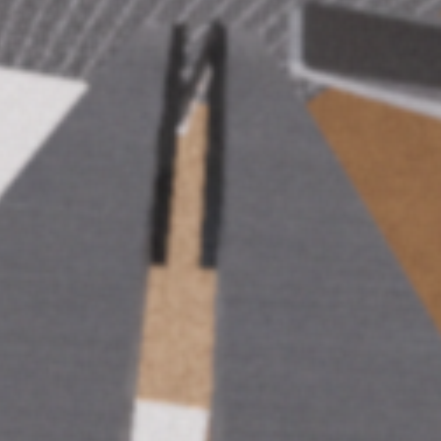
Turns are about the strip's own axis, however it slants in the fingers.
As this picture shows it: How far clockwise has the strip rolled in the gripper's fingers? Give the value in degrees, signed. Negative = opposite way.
18.5
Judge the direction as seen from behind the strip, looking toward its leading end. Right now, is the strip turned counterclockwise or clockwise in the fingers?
clockwise
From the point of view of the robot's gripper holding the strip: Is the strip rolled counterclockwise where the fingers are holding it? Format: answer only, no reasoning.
no
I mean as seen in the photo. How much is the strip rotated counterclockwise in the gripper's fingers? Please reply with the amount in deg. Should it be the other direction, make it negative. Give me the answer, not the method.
-18.5
